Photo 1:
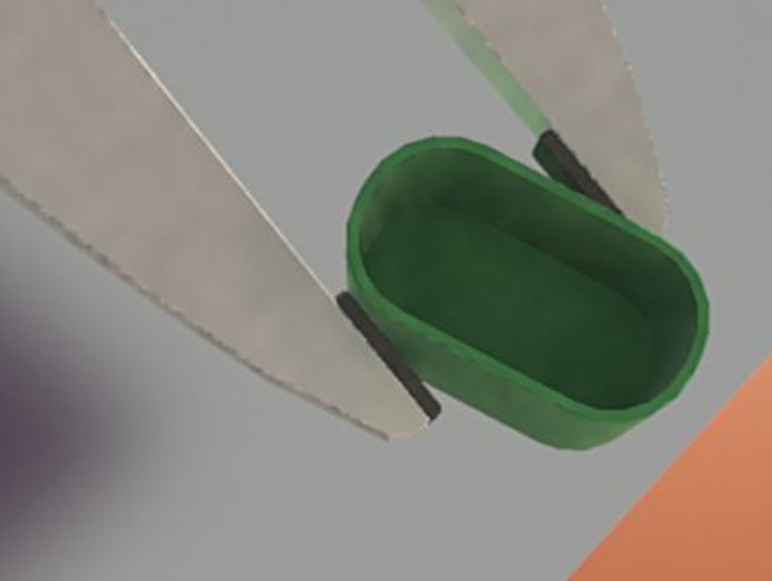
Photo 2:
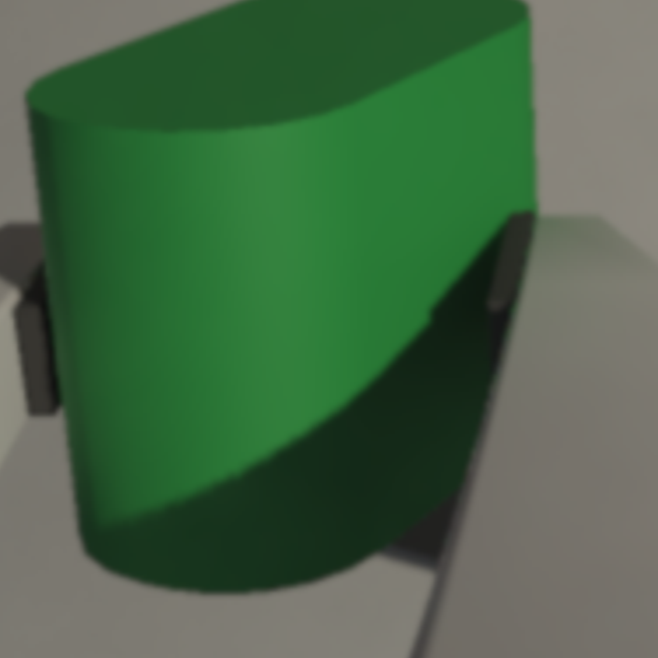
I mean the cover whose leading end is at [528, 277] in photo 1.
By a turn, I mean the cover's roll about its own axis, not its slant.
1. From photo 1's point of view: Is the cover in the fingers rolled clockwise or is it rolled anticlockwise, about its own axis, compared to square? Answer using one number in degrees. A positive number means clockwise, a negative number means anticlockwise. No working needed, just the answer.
-23
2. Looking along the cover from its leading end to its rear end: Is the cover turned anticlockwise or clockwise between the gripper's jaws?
anticlockwise
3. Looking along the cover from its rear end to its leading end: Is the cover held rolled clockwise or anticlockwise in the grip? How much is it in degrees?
clockwise, 23°
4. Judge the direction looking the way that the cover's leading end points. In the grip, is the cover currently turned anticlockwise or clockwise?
clockwise
